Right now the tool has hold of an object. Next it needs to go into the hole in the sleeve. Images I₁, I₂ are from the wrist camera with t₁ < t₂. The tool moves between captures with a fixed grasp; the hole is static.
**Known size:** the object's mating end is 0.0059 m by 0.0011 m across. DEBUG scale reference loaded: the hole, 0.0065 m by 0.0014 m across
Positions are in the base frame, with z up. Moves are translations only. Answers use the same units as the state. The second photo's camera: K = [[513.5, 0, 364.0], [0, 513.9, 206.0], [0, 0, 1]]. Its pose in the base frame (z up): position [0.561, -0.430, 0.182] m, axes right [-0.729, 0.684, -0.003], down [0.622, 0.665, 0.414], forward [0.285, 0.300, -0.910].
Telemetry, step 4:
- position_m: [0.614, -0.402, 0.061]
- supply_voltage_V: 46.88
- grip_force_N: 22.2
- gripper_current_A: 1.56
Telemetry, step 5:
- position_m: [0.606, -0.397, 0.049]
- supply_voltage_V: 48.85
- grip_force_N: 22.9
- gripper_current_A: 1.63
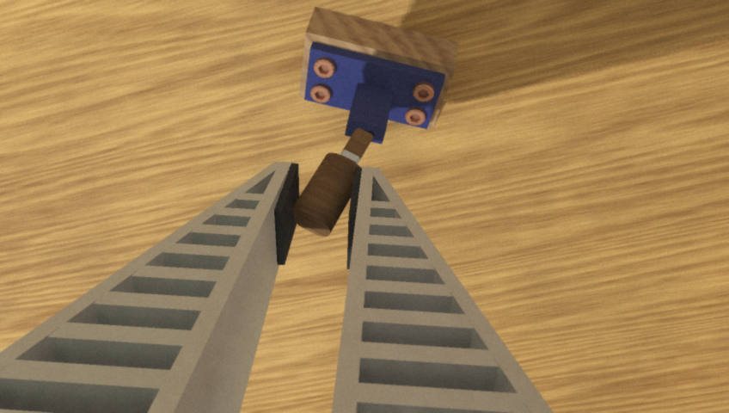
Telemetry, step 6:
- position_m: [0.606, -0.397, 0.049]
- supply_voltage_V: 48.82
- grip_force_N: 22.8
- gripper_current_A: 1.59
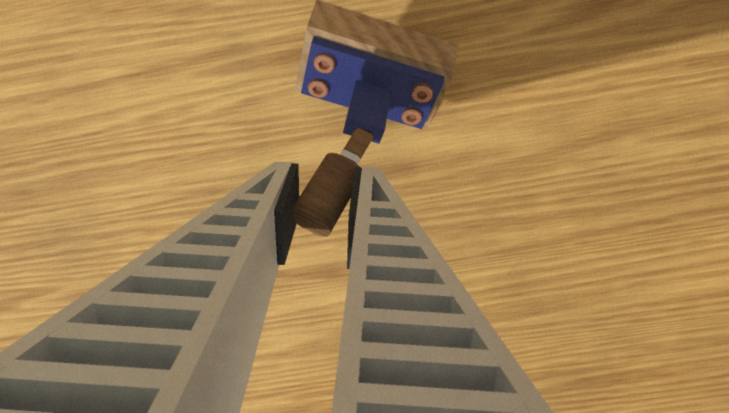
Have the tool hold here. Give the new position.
[0.606, -0.397, 0.049]
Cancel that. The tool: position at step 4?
[0.614, -0.402, 0.061]
